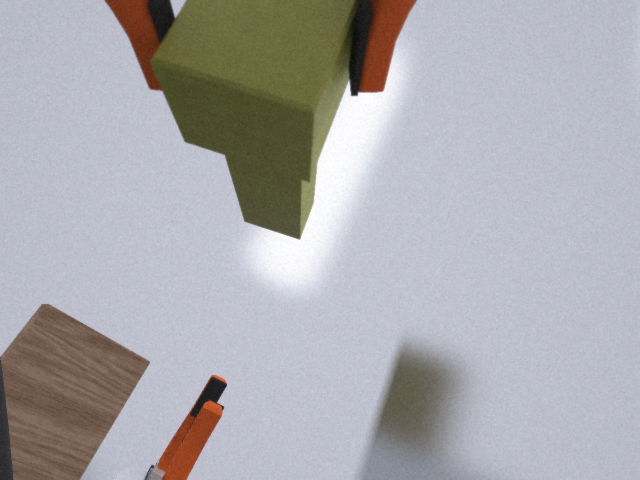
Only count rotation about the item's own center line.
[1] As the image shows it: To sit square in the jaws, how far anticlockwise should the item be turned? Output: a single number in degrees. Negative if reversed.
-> 20.0
